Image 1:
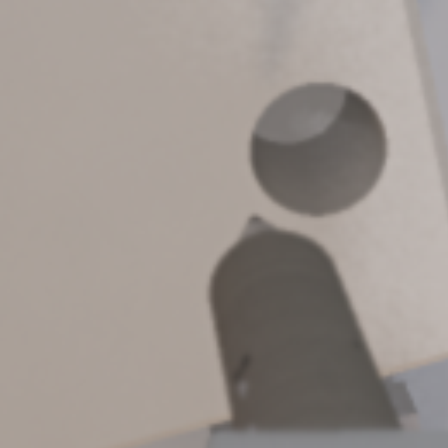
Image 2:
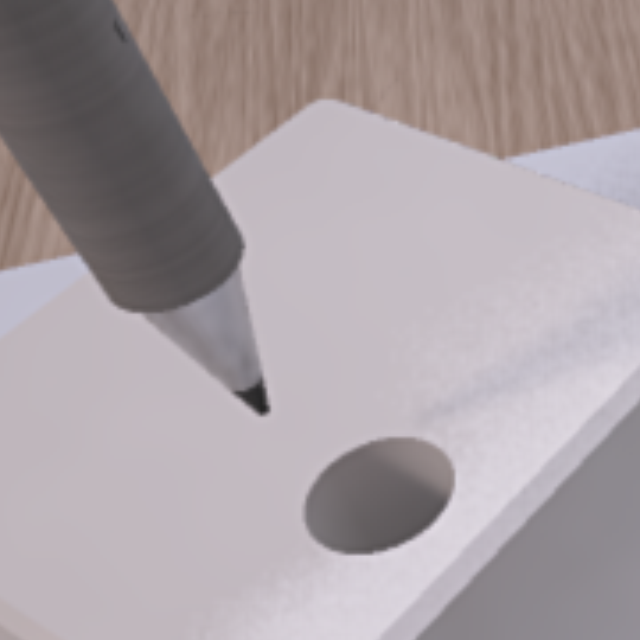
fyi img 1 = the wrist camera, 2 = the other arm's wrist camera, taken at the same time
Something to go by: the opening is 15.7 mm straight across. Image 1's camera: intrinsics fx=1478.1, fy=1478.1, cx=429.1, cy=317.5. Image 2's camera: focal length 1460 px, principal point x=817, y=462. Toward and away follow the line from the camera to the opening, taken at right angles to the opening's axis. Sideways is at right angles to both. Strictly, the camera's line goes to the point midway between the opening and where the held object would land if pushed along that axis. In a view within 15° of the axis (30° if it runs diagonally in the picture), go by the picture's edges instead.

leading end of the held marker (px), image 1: x=254, y=220
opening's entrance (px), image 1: x=319, y=150
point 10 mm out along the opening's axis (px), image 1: x=332, y=177
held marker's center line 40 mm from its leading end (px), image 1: x=303, y=388
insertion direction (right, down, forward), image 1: [-0.21, -0.39, 0.90]
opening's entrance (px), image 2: x=379, y=493
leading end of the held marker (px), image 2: x=263, y=411
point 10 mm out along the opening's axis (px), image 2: x=345, y=428
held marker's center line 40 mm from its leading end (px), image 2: x=56, y=68
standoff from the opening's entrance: 1.01 cm
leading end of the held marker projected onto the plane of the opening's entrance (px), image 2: x=302, y=477
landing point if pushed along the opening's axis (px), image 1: x=245, y=190
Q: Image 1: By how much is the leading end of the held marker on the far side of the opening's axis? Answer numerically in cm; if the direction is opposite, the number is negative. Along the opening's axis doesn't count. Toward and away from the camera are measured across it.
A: 0.13
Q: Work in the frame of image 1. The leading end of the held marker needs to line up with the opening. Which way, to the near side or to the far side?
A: near side
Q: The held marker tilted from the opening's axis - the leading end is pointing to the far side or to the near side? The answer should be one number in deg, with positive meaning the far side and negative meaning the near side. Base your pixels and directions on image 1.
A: -0.9
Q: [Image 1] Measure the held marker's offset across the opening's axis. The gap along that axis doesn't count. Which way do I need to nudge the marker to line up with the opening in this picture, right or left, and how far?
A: Right, 9.4 mm
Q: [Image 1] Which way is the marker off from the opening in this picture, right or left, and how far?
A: Left, 9.4 mm
